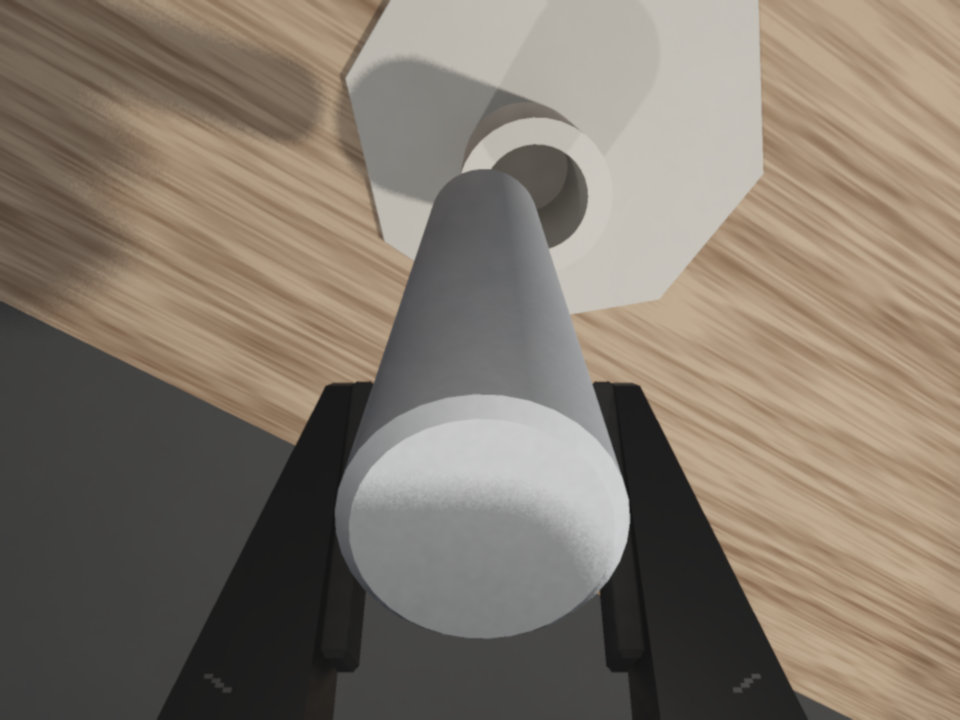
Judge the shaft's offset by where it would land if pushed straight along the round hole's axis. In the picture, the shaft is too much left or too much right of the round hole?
Too much left
